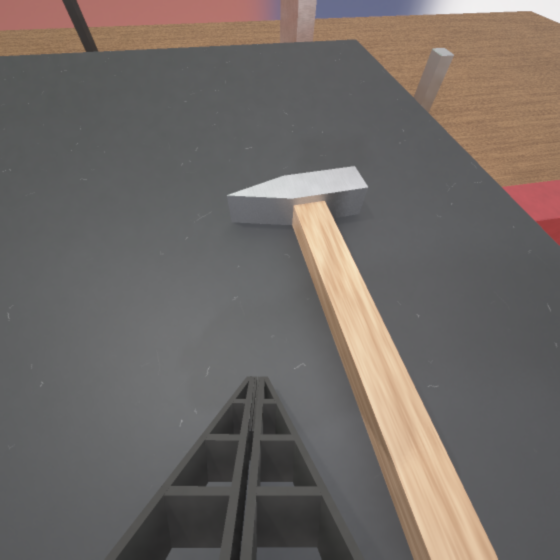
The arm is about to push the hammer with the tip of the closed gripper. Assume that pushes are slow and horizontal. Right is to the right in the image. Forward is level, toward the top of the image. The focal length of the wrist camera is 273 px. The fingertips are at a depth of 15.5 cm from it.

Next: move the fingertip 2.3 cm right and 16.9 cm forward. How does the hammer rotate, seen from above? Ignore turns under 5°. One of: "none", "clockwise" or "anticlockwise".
clockwise
